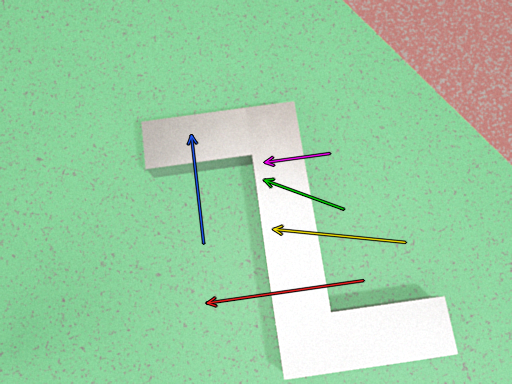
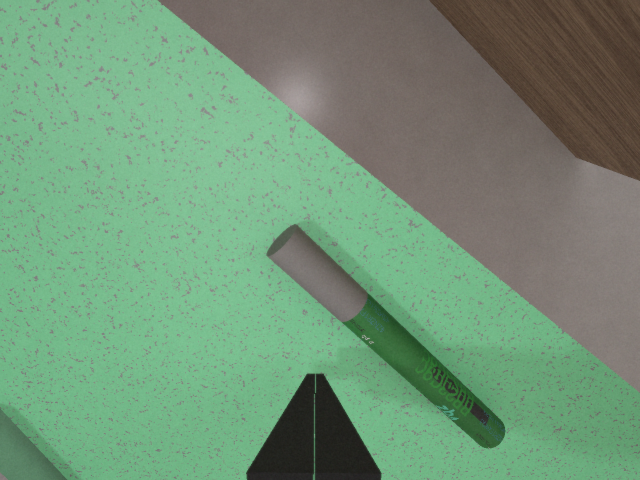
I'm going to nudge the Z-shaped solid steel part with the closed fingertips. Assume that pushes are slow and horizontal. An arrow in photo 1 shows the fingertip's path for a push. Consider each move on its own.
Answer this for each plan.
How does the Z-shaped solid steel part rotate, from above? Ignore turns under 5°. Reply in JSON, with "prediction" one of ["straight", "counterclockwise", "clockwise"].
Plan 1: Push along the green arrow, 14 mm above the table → {"prediction": "counterclockwise"}
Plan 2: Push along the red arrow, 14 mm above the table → {"prediction": "clockwise"}
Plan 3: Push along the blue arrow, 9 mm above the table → {"prediction": "clockwise"}
